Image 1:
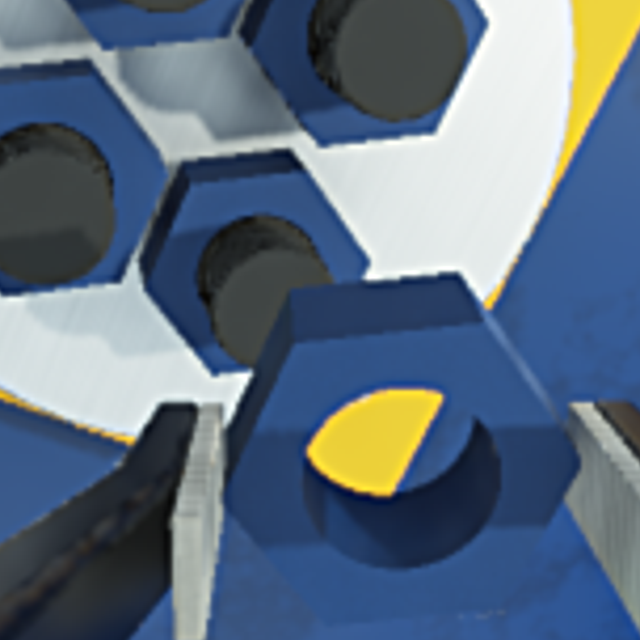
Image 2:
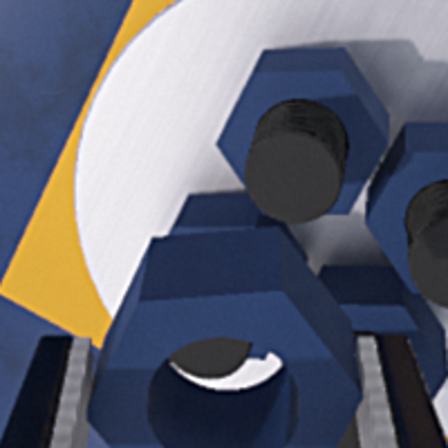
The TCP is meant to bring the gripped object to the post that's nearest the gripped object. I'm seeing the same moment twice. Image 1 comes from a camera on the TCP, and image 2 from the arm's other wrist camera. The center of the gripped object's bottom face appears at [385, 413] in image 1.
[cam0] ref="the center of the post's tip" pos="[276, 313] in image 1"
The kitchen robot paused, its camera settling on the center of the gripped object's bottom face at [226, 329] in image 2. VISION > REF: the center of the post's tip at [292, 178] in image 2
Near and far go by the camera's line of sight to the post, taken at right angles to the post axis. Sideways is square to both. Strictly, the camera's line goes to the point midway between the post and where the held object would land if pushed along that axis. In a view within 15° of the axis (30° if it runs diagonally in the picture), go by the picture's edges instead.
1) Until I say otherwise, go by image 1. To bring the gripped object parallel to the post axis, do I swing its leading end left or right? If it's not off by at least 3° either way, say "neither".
left
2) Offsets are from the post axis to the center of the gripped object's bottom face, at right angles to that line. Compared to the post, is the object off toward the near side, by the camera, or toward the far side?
Toward the near side, 1.0 mm.
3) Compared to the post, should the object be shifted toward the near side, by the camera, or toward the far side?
Toward the far side, 1.0 mm.
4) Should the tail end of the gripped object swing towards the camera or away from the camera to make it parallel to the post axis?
away
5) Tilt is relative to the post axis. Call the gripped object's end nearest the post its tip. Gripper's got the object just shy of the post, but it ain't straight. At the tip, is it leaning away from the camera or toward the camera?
Away
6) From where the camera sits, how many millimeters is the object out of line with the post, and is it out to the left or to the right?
6.4 mm, to the right
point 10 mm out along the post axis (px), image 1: [288, 337]
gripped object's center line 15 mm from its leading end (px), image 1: [399, 473]
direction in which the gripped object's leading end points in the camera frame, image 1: [-0.03, -0.38, 0.93]
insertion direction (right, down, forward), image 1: [-0.17, -0.38, 0.91]
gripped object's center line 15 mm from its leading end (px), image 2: [223, 396]
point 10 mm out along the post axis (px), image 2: [287, 201]
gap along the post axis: 45.2 mm
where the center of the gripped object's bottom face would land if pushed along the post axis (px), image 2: [265, 194]
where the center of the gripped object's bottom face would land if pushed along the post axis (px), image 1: [312, 286]
